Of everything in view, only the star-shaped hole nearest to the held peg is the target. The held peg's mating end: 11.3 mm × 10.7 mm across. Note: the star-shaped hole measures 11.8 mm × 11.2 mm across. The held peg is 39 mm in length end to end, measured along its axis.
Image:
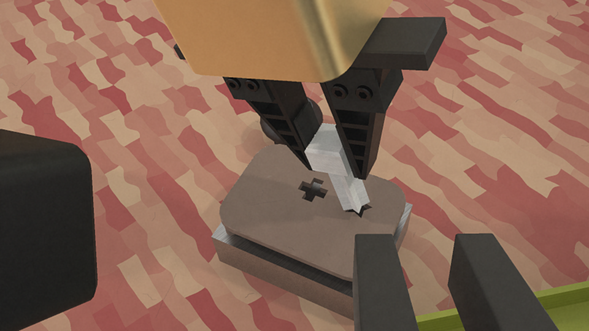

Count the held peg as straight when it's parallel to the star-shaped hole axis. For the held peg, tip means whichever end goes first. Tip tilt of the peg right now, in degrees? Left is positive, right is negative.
-16°
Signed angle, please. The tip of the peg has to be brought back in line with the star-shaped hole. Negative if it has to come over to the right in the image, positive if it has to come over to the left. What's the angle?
16°
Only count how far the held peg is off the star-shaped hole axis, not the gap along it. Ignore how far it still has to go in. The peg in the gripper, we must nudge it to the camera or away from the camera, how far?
Away from the camera, 2 mm.
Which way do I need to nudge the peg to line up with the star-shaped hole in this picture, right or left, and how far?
Right, 1 mm
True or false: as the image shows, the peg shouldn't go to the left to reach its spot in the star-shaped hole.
True
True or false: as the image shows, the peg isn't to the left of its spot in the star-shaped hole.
False
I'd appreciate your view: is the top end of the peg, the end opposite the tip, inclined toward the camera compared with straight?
No
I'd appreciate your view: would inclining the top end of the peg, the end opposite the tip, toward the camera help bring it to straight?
Yes
